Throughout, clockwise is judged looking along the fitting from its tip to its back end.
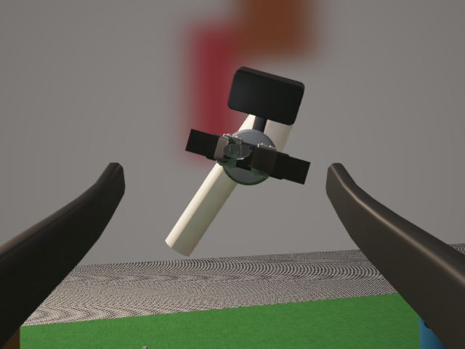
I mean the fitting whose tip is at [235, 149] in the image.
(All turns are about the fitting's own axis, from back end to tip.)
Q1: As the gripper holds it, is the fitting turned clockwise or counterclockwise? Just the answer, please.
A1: counterclockwise
